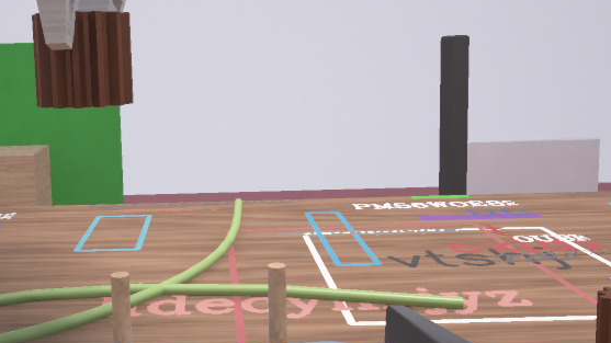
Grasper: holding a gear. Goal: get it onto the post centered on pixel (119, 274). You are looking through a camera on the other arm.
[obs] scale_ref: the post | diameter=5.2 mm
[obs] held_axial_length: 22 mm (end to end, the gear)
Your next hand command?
Move the gear 6.8 mm right and 16.2 mm away from the camera. Then push it straight on.
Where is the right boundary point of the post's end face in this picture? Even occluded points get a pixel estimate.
[129, 273]
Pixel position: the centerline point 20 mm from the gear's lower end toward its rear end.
[82, 22]
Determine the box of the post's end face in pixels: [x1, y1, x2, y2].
[110, 271, 129, 277]
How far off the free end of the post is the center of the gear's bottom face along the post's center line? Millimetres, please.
49.2 mm
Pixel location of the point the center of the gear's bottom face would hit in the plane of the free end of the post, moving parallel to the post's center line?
[95, 297]
